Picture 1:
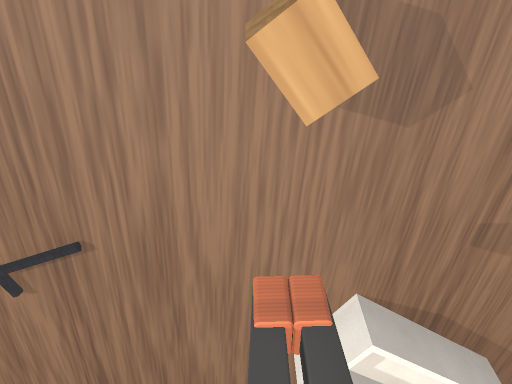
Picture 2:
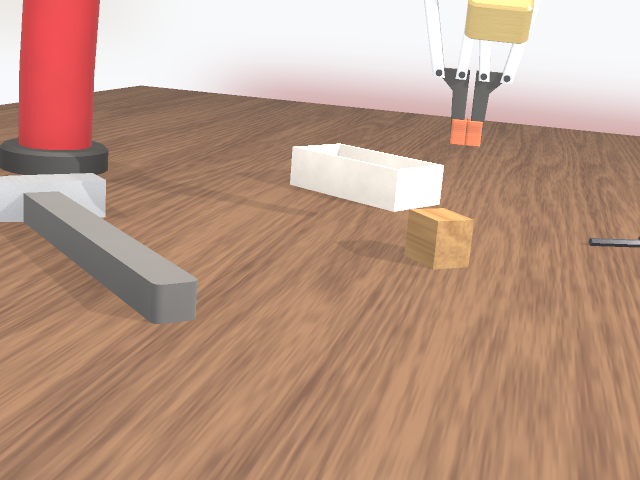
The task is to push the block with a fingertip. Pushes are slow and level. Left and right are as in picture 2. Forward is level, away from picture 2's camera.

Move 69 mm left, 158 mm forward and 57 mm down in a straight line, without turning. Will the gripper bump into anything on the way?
Yes.
